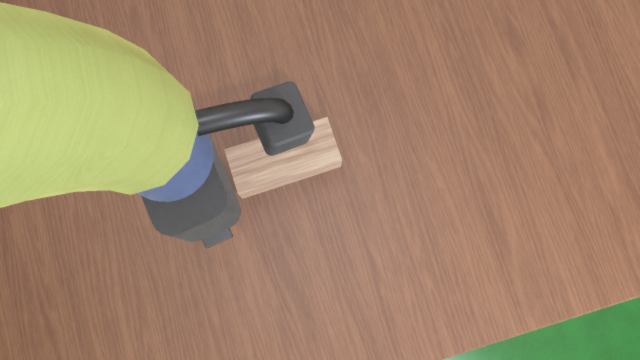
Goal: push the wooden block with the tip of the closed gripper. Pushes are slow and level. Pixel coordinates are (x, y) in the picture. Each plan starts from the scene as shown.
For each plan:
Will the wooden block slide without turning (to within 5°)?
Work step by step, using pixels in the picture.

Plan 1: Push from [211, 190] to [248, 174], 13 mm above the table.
Center of mass: [284, 158]
The line of the push goes through the center of mass.
That leaves almost no lever to turn it.
Answer: Yes

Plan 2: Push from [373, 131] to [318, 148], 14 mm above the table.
Center of mass: [284, 158]
Looking along the push, its line passes 1 mm left of the center of mass.
That leaves almost no lever to turn it.
Answer: Yes

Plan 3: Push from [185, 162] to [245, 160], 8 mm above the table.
Center of mass: [284, 158]
The line of the push goes through the center of mass.
That leaves almost no lever to turn it.
Answer: Yes

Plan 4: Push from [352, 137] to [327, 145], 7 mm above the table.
Center of mass: [284, 158]
The line of the push goes through the center of mass.
That leaves almost no lever to turn it.
Answer: Yes

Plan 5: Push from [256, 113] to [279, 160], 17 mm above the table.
Center of mass: [284, 158]
Looking along the push, its line passes 5 mm right of the center of mass.
Pushing on the right turns it counterclockwise.
Answer: No

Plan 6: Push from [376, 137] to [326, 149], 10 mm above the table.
Center of mass: [284, 158]
The line of the push goes through the center of mass.
That leaves almost no lever to turn it.
Answer: Yes
